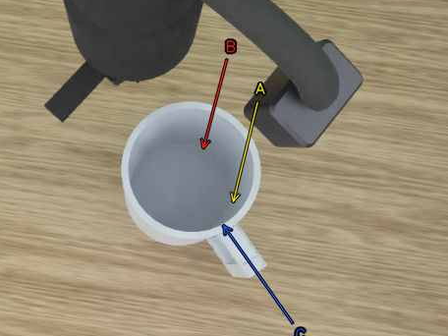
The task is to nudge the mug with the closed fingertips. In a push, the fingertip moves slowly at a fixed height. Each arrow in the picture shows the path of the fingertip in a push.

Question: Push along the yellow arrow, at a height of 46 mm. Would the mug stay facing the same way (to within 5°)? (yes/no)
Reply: no
